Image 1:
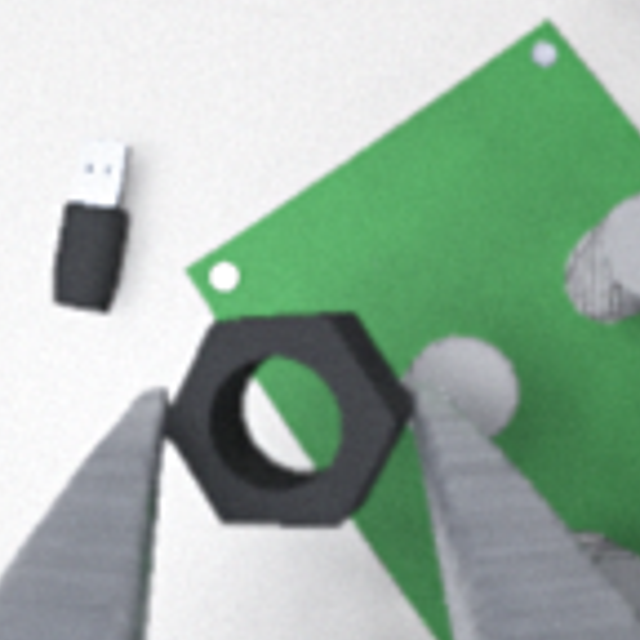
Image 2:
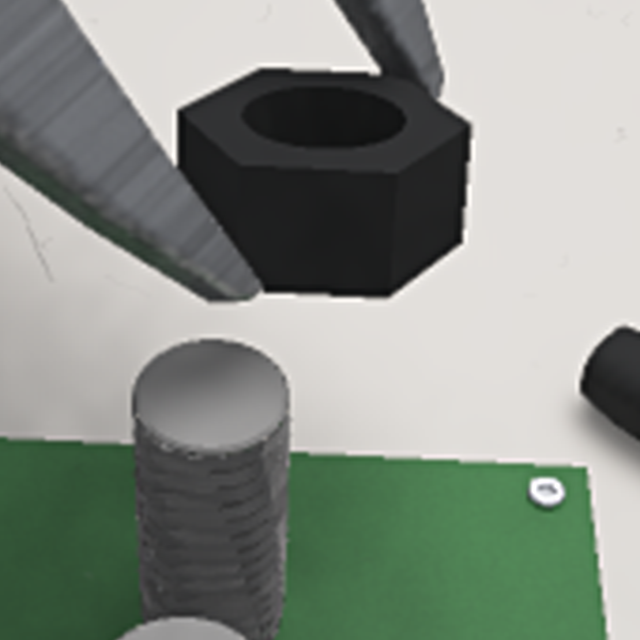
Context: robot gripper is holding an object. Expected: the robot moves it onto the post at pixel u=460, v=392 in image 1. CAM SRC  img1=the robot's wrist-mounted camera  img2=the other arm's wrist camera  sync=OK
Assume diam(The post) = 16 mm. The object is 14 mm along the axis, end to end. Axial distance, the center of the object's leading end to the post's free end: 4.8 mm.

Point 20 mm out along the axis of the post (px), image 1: (471, 389)
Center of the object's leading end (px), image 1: (305, 409)
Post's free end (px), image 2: (211, 391)
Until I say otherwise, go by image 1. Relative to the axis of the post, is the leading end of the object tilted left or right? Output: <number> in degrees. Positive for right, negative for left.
12
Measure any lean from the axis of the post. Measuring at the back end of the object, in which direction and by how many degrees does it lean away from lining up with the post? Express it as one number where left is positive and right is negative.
+12°
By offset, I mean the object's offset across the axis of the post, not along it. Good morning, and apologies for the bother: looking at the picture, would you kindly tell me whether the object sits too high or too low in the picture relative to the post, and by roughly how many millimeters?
Too low, by 1.6 mm
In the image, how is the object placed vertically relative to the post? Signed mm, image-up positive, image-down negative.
-1.6 mm
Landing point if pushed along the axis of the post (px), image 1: (308, 409)
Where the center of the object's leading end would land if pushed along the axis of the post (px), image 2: (317, 272)
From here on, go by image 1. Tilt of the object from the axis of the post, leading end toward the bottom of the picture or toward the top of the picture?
Up
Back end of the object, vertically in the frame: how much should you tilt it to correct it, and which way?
8°, up
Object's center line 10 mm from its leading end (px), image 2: (322, 149)
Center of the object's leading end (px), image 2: (318, 238)
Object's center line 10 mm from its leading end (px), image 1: (282, 420)
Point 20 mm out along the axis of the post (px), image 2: (210, 237)
